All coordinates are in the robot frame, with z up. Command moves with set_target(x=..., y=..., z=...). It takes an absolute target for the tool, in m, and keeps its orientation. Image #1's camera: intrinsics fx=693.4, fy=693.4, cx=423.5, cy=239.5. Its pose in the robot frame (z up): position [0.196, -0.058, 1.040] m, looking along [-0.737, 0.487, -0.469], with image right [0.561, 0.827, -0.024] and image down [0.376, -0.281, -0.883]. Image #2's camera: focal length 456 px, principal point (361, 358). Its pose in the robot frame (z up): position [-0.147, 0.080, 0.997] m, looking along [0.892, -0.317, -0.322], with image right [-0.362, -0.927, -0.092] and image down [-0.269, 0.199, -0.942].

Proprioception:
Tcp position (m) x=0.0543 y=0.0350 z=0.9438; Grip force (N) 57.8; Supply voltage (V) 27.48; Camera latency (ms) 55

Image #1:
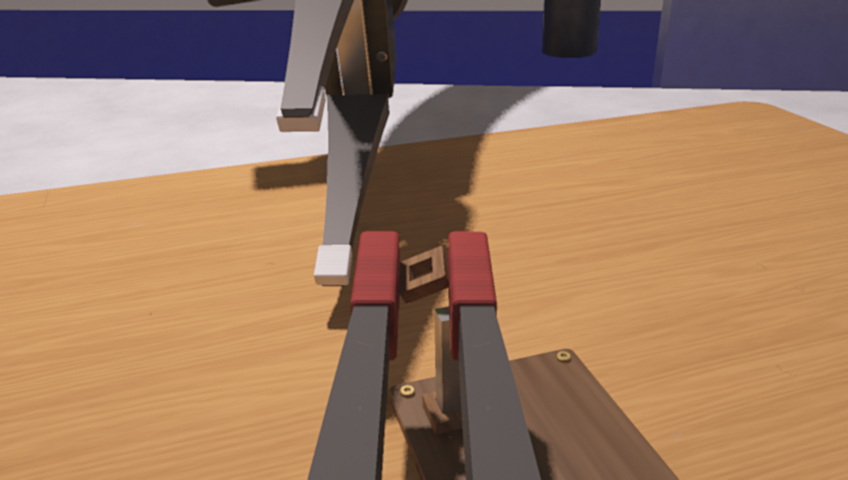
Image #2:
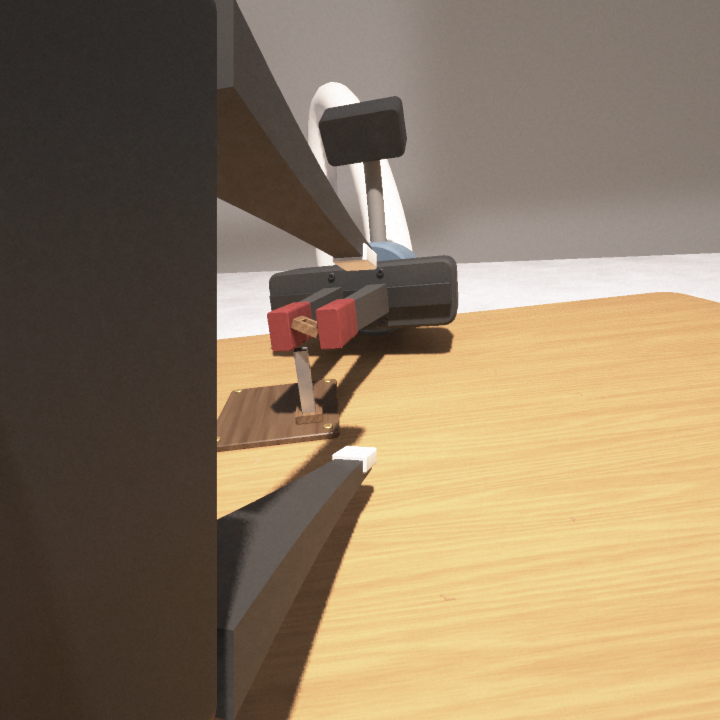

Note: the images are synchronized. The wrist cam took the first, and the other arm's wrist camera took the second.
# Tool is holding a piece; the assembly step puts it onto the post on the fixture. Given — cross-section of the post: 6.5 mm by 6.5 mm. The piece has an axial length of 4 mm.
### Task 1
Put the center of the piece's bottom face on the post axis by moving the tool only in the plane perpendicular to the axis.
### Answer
set_target(x=0.0588, y=0.0388, z=0.9438)
